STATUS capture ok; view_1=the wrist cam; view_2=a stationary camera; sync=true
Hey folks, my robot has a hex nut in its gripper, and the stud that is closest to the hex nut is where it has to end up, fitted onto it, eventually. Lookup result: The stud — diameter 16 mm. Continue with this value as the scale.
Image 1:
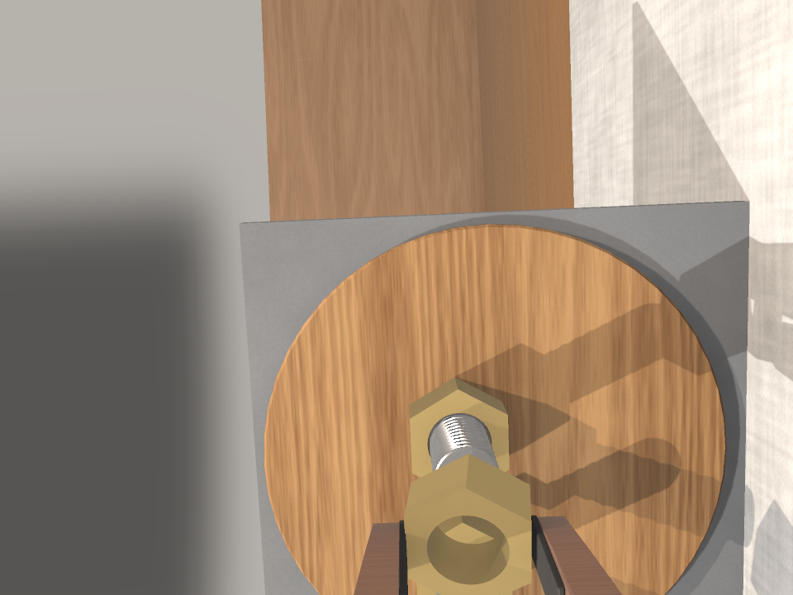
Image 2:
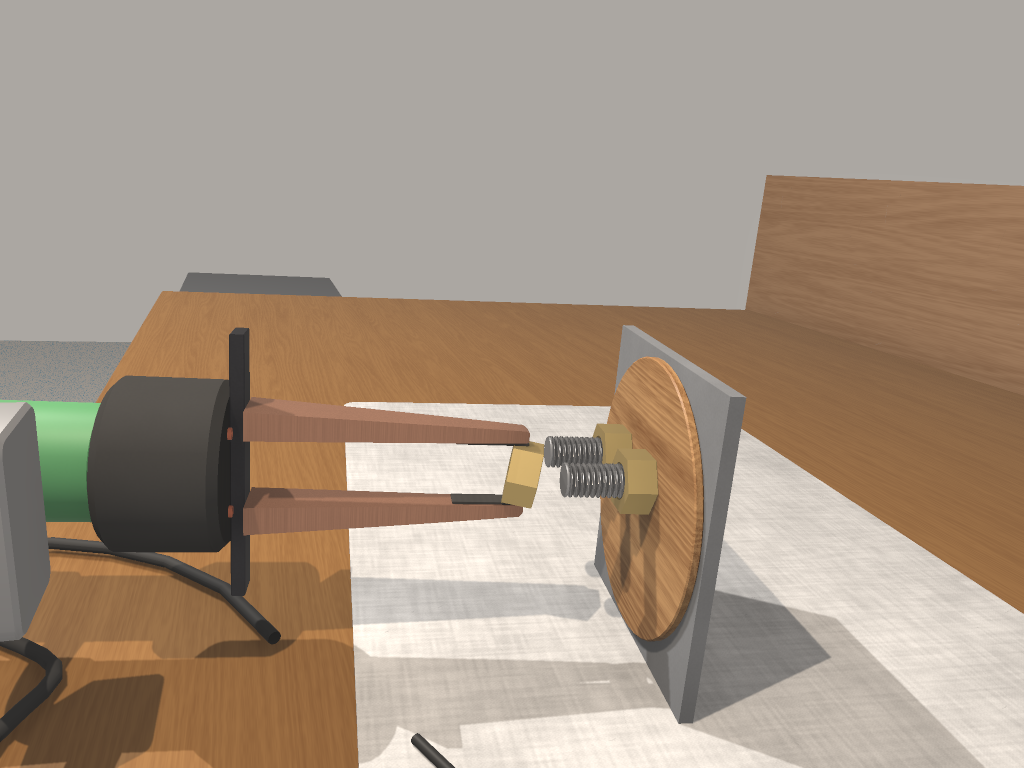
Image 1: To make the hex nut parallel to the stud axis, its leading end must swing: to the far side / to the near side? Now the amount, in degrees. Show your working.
Leading end at (470, 511)
10 mm back along its center line: (468, 539)
If it were straight, that would be at (474, 530)
The difference has a component of 8.2 px to the far side
At about 4.56 px/mm, that's 8.2 / 4.56 = 1.8 mm
Its back end leans asin(1.8 / 10) = 10° that way, so its leading end points to the near side
Final answer: far side, 10°
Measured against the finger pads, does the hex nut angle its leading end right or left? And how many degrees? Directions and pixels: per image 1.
right, 7°
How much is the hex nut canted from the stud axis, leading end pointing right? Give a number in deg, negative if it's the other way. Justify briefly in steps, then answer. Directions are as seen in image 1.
Leading end at (470, 511)
10 mm back along its center line: (468, 539)
If it were straight, that would be at (474, 530)
The difference has a component of 7.8 px left
At about 4.81 px/mm, that's 7.8 / 4.81 = 1.6 mm
Its back end leans asin(1.6 / 10) = 9° that way, so its leading end points right
Final answer: 9
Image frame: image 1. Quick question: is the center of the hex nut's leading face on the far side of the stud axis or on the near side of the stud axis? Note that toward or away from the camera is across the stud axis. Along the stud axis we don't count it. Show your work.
Image 1: leading end at (470, 511), stud at (467, 479)
Image 2: leading end at (537, 476), stud at (563, 479)
Let g be the gap along the axis, d the offset away from image 1's camera, and s the offset to the right in image 1
s ≈ -0.7 mm
In image 1 it looks 6.9 mm out along the axis: 0.36 g + 0.93 d = 6.9
In image 2 it looks 11.4 mm out along the axis: 0.97 g + 0.23 d + 0.05 s = 11.4
Solving: g = 11.0 mm, d = 3.1 mm
Final answer: far side
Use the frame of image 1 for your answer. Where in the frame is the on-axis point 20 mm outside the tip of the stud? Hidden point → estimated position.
(474, 513)
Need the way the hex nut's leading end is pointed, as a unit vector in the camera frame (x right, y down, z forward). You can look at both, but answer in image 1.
[0.13, -0.35, 0.93]
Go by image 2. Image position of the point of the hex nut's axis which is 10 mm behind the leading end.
(516, 471)
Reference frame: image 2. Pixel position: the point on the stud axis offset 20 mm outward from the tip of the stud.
(519, 479)
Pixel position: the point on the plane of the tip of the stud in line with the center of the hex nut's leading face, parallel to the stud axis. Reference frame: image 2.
(561, 476)
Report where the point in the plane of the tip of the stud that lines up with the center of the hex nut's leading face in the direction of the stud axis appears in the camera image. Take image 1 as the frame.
(467, 492)
